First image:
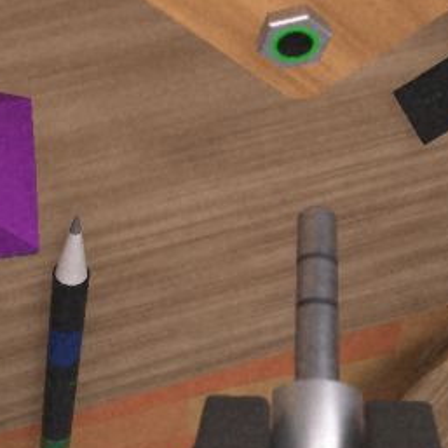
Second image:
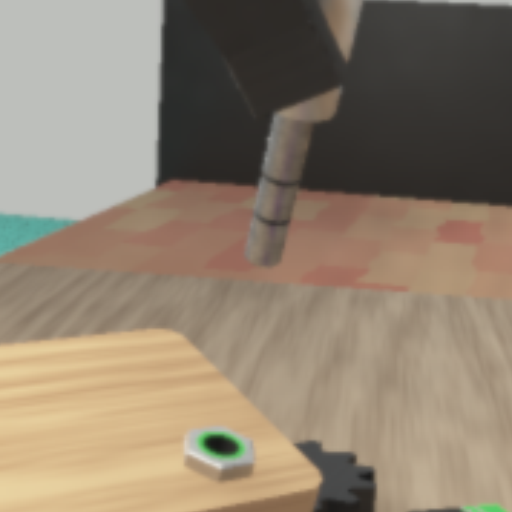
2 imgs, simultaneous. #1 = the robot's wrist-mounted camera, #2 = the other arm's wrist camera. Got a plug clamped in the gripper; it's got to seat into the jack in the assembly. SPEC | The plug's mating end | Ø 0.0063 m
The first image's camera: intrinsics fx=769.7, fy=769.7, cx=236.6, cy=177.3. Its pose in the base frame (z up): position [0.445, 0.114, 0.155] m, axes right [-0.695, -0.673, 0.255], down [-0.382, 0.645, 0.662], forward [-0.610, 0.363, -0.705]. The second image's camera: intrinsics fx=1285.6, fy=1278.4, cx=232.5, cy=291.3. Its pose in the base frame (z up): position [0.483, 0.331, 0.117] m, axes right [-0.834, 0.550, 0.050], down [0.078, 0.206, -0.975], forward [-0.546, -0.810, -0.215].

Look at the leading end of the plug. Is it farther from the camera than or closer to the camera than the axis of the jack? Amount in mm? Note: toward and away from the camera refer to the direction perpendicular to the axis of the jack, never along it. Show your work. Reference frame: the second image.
The second image: leading end at (262, 261), jack at (221, 445)
The first image: leading end at (317, 213), jack at (294, 44)
Let g be the gap along the axis, d the offset away from the second image's camera, and s the offset to the right in the second image
s ≈ -0.3 mm
In the second image it looks 32.2 mm out along the axis: 0.85 g + 0.53 d = 32.2
In the first image it looks -0.5 mm across the axis (right is positive): 1.0 d - 0.06 s = -0.5
Solving: g = 38.2 mm, d = -0.5 mm
Answer: Closer, 0.5 mm

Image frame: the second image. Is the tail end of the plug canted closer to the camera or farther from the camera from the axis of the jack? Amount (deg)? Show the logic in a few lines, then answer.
If it were straight, the plug would be seen about 66° from end-on
It's seen about 59° from end-on
Its tail end leans 66 - 59 = 7° closer to the camera, so its leading end points farther from the camera
Answer: Closer, 7 degrees
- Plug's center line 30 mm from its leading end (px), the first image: (316, 395)
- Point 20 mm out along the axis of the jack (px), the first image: (307, 126)
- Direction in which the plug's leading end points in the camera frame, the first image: [0.06, -0.82, 0.57]
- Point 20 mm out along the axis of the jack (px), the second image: (242, 351)
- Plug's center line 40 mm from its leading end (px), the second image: (310, 45)
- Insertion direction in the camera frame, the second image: [-0.20, 0.88, 0.43]
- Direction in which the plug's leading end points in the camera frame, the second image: [-0.18, 0.83, 0.53]
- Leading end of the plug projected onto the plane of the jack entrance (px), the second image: (219, 446)
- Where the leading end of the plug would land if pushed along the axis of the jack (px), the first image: (292, 43)
